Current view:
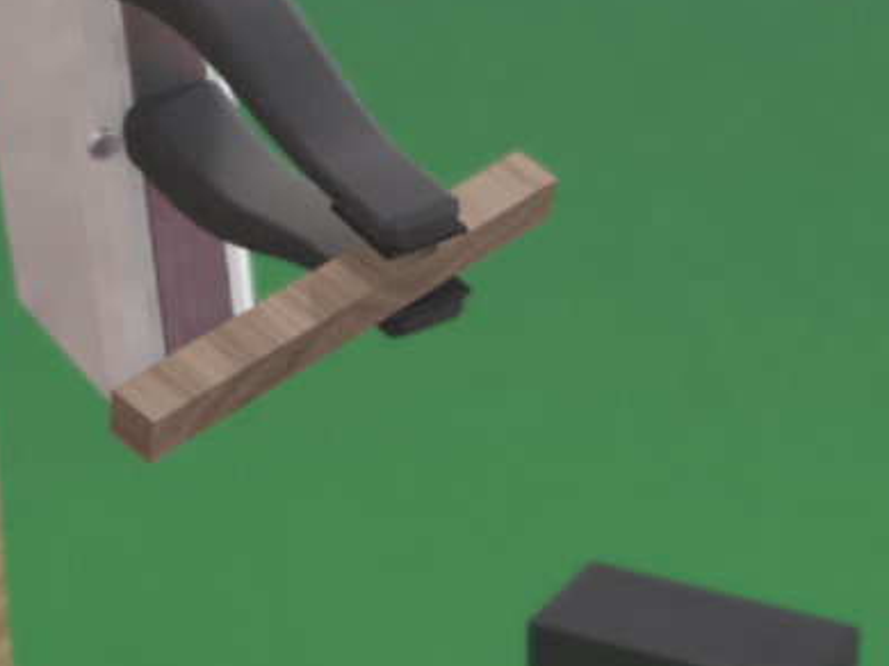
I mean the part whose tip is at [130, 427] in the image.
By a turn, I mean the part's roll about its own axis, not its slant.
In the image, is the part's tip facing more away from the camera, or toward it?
toward
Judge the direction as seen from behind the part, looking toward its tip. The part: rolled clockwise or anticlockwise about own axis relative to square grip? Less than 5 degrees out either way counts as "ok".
anticlockwise
